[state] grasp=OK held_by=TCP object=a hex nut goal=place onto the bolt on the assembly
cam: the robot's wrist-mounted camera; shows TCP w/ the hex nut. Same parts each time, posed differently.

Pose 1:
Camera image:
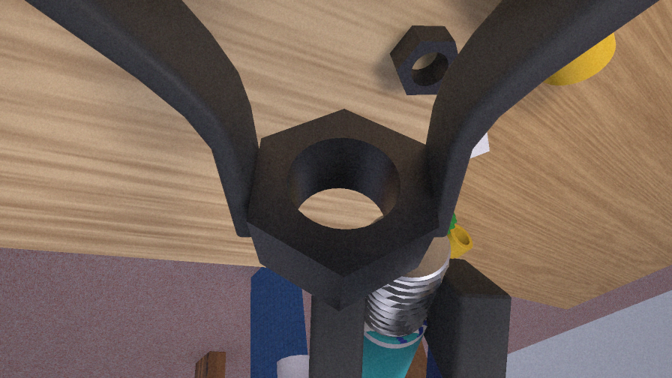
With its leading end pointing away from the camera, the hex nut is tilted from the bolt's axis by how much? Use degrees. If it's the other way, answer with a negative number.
8
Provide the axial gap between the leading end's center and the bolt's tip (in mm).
3.1 mm

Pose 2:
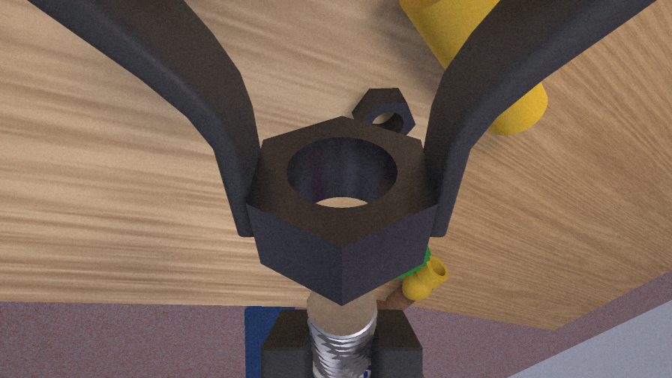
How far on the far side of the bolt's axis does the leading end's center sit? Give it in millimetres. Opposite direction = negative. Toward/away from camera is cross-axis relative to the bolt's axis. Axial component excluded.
0.0
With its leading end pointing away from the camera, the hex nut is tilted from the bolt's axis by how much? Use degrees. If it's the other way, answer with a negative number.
0
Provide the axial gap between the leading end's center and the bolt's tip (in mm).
24.5 mm
